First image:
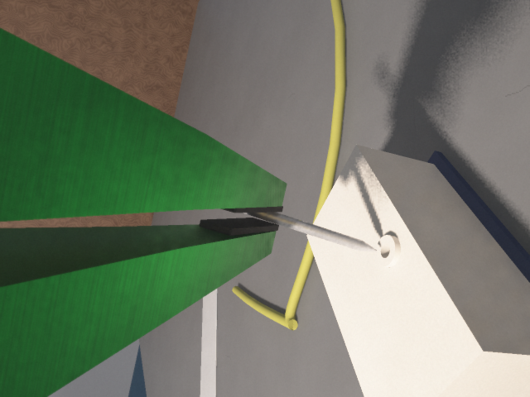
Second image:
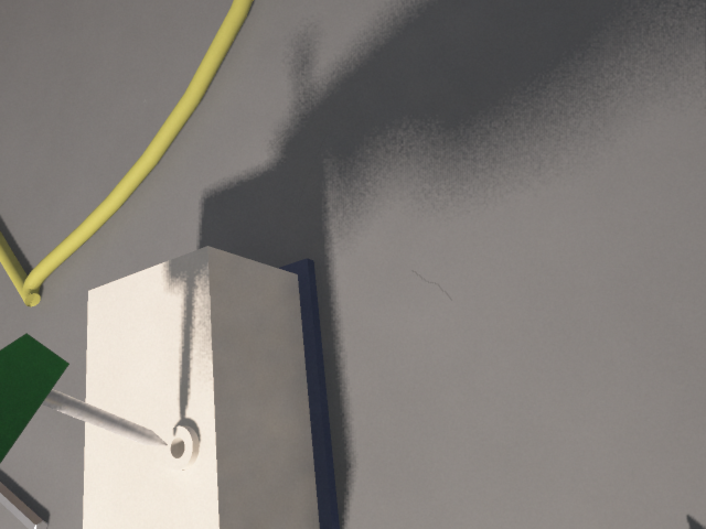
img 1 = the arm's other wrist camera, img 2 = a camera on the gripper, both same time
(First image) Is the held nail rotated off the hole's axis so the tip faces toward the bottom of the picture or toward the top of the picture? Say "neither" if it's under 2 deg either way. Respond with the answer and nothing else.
Down
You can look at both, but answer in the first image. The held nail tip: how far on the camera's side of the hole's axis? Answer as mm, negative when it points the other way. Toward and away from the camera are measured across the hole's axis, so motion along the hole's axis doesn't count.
-1.6
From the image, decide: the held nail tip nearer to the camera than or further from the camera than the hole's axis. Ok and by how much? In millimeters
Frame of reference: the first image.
1.6 mm further
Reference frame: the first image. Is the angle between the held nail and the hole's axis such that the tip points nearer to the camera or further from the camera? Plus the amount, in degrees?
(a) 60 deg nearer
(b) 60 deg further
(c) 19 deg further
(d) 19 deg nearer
d
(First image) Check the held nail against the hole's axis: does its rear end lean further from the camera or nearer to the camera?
Further
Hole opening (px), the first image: (385, 250)
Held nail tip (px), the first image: (376, 250)
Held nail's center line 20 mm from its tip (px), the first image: (318, 231)
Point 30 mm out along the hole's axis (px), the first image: (301, 236)
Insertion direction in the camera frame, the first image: [0.92, 0.18, 0.35]
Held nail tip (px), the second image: (166, 445)
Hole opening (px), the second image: (177, 447)
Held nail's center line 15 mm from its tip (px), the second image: (113, 423)
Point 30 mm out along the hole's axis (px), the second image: (63, 452)
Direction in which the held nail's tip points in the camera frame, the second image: [0.61, 0.50, 0.62]
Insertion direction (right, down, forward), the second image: [0.54, 0.21, 0.82]
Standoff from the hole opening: 2.1 mm
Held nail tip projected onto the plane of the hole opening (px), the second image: (173, 444)
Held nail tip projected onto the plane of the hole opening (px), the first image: (382, 251)
